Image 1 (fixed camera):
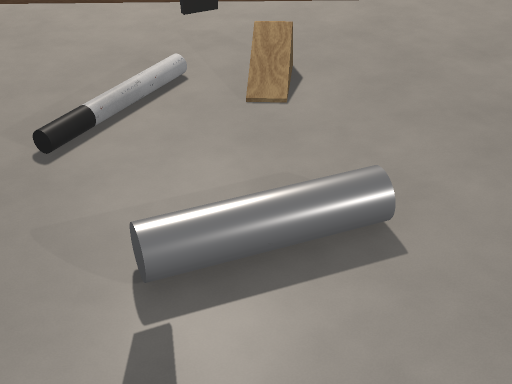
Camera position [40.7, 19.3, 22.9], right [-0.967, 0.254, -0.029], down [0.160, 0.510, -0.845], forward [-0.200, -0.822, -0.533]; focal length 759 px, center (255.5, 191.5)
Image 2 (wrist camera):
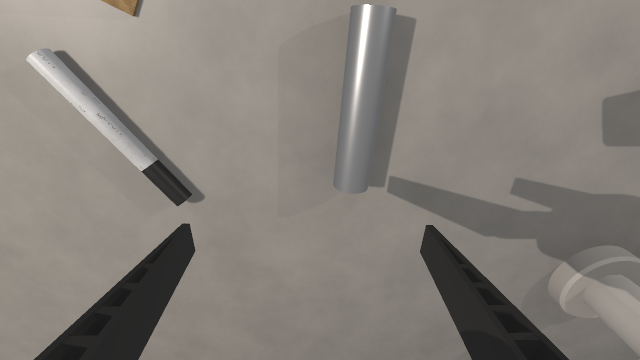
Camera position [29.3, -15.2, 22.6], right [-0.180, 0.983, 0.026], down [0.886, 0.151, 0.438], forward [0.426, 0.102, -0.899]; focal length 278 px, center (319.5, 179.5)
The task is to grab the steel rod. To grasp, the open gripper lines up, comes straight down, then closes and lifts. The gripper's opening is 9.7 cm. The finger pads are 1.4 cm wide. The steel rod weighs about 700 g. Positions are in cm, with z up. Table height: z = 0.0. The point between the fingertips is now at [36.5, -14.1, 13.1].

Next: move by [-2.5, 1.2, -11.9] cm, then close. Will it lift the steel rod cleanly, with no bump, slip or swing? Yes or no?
Yes

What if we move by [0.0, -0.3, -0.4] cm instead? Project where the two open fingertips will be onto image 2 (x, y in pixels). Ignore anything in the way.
[188, 230] and [411, 231]

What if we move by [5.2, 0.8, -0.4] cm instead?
[212, 314] and [400, 313]

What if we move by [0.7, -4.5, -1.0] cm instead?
[95, 223] and [315, 225]
